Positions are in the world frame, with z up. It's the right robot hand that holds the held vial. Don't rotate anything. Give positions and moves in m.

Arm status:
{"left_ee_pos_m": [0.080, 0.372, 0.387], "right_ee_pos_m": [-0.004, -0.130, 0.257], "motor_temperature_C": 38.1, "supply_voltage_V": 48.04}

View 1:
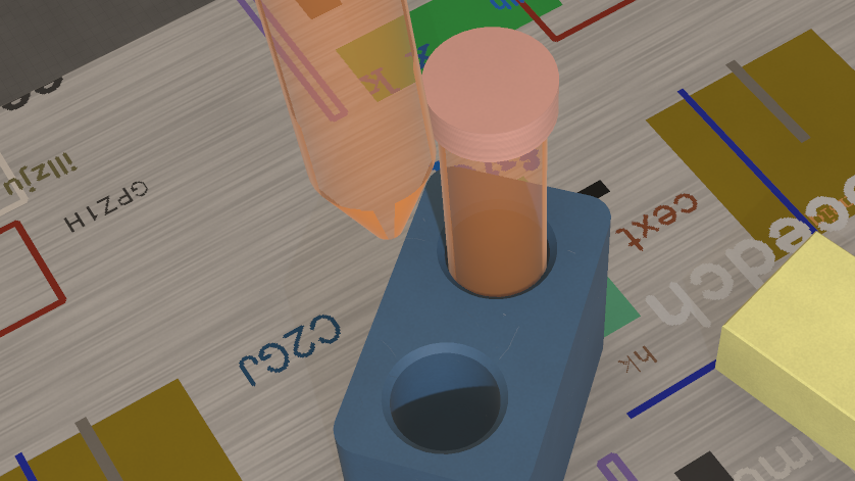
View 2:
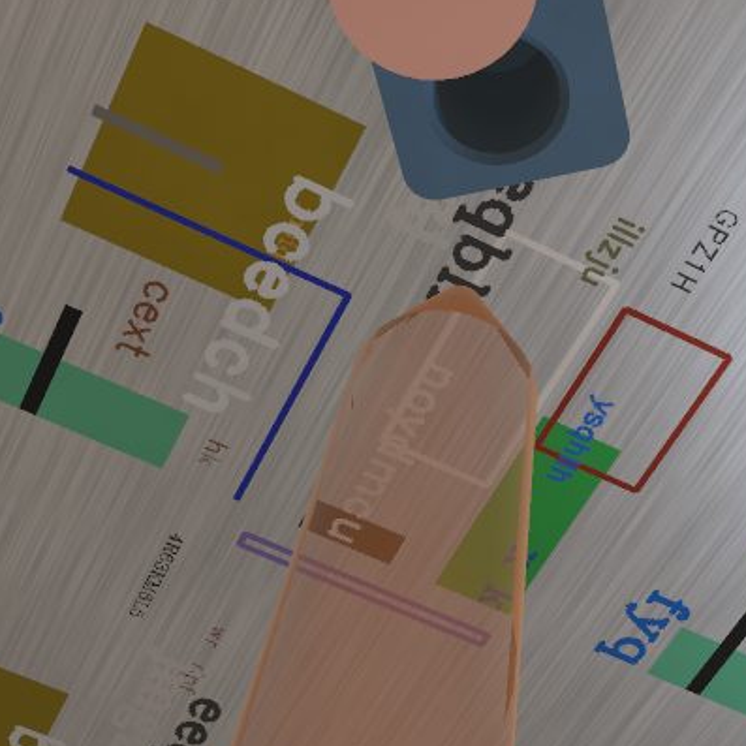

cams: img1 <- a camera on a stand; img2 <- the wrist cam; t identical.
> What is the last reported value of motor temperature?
38.1 C
